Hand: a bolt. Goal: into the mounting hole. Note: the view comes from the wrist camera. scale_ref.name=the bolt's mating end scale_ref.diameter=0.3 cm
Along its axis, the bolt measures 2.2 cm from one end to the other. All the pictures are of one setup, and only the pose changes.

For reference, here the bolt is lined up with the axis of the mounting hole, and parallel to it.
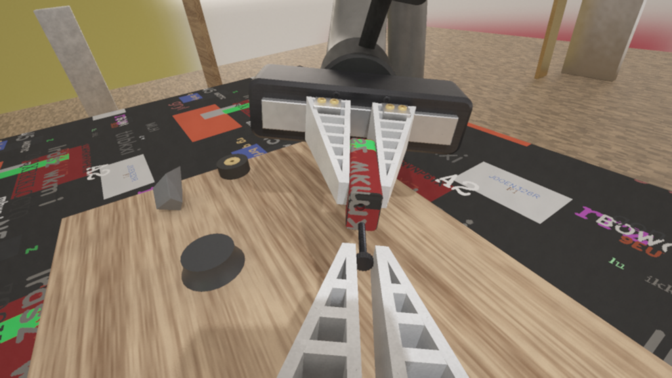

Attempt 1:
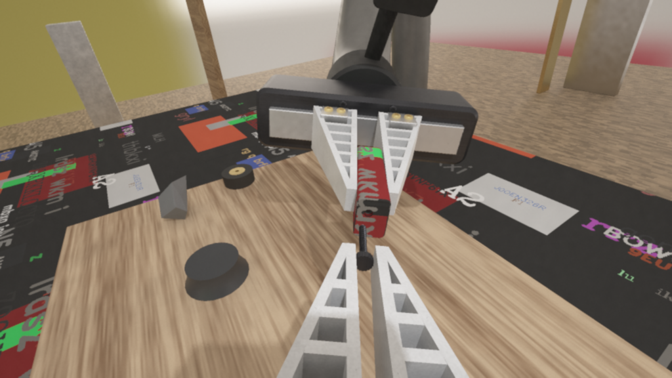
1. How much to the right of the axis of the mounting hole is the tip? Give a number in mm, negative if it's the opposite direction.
-2.9

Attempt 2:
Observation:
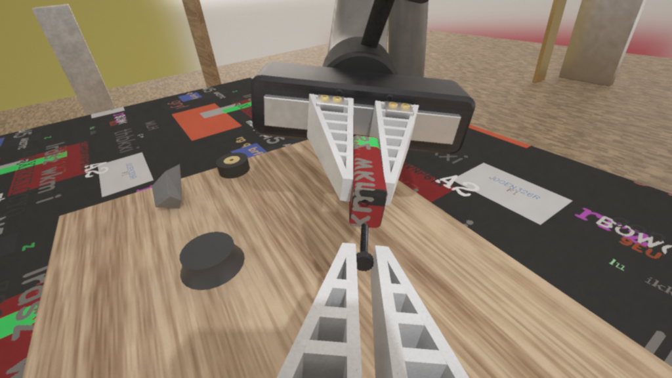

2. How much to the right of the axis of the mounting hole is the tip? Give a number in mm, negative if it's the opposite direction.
-0.6

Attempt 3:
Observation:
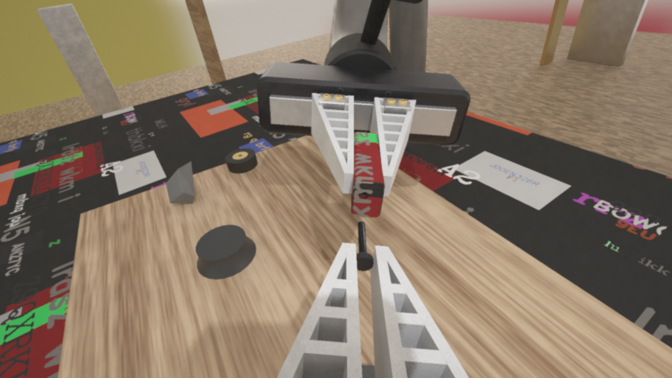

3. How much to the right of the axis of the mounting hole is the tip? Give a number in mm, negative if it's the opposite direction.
-2.1

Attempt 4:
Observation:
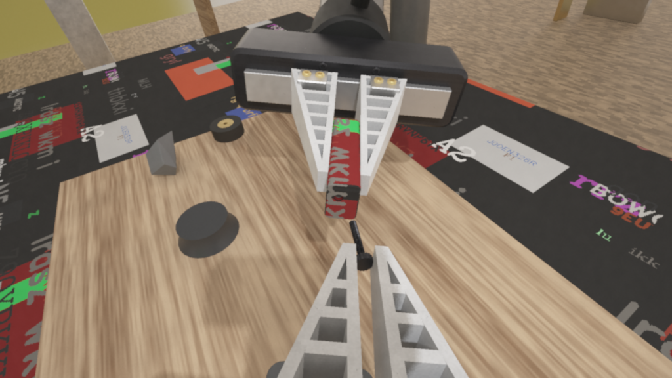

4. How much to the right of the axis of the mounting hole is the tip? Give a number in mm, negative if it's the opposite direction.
+6.2

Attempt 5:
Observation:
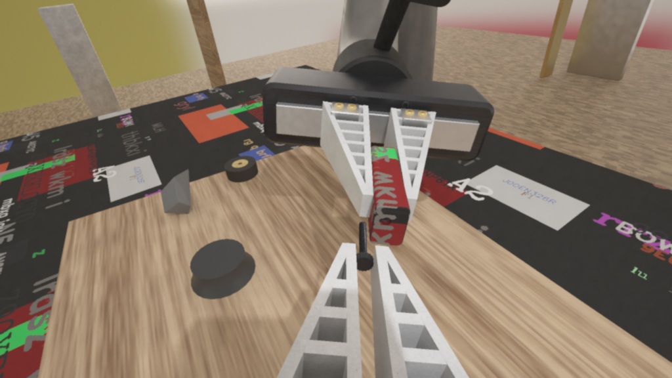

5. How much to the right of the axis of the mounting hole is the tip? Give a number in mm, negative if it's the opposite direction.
-9.9

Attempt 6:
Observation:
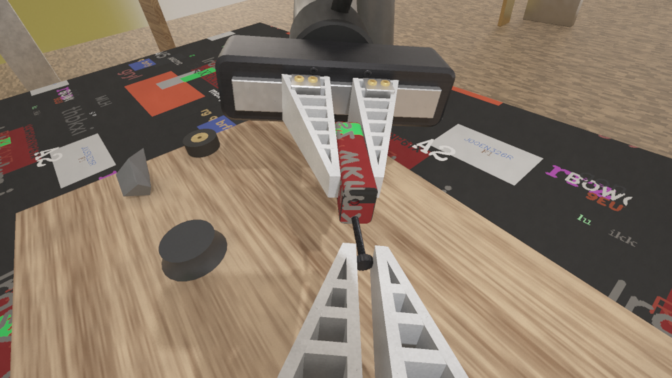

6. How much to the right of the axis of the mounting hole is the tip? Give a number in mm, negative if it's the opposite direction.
-1.2
